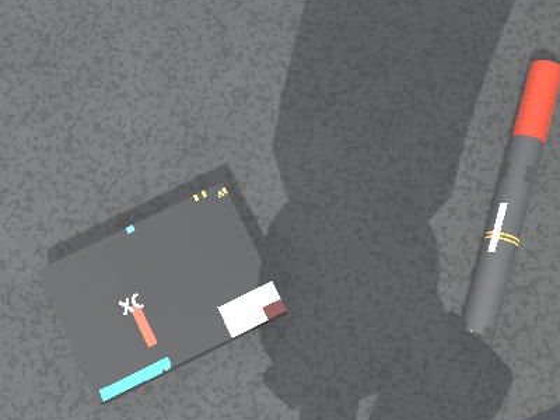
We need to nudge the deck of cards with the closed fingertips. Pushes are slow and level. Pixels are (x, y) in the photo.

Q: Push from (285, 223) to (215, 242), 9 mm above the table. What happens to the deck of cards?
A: It slides, and turns counterclockwise by about 10° (seen from above).
